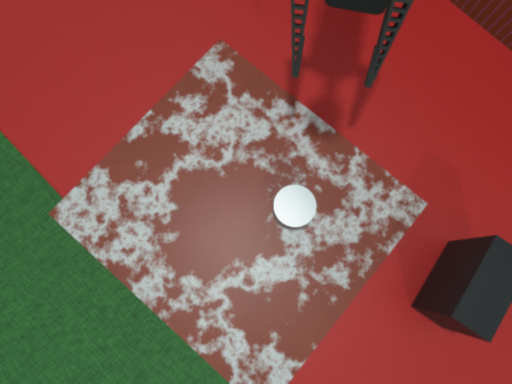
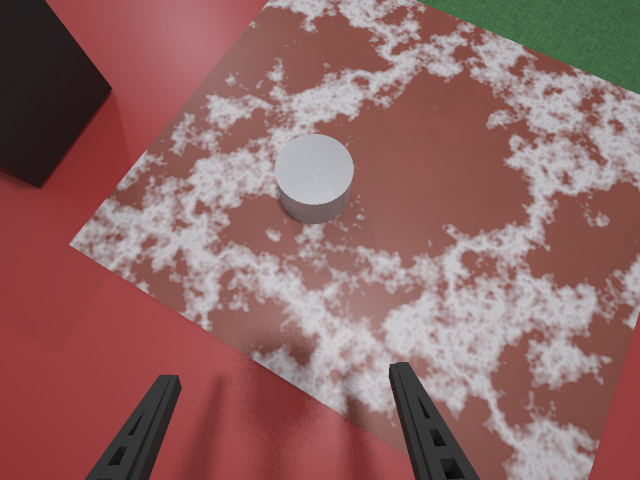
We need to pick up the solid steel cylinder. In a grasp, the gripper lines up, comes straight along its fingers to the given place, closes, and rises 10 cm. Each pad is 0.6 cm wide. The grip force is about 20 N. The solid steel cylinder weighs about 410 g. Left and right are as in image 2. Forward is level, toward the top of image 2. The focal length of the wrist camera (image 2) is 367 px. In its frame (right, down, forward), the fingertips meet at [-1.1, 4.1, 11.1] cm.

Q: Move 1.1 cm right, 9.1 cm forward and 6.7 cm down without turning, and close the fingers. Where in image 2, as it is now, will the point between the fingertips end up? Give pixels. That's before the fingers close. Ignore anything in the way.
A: [320, 193]

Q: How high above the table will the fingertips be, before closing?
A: 3.9 cm

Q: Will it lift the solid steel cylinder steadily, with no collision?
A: No.

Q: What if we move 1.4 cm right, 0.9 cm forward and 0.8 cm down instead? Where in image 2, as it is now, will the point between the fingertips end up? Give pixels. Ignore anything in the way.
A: [330, 345]

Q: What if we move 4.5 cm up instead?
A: [265, 386]
